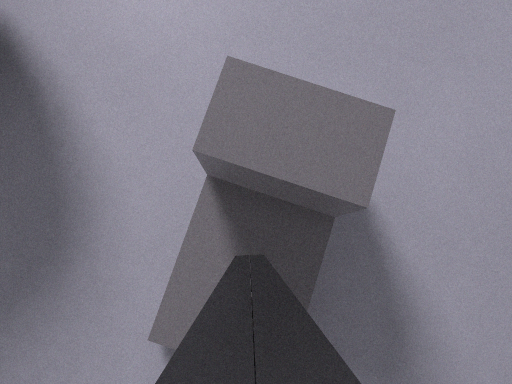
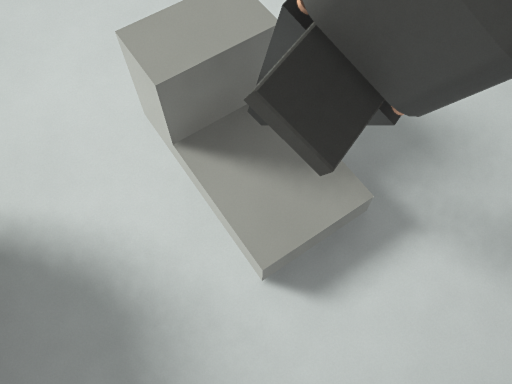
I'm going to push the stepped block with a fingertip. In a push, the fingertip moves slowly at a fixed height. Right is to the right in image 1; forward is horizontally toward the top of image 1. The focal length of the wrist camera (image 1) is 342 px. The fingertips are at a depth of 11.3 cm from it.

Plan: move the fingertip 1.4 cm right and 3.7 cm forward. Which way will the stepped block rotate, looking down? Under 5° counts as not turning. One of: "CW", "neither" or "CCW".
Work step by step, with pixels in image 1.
The push goes from [249, 263] to [290, 155].
In image 1, it goes mostly up.
The center of mass is at [270, 198]. Projected to the push's height, it's at [275, 188].
The push's line passes through the center of mass.
Pushing up, through the center of mass, slides it with almost no turn.
Answer: neither
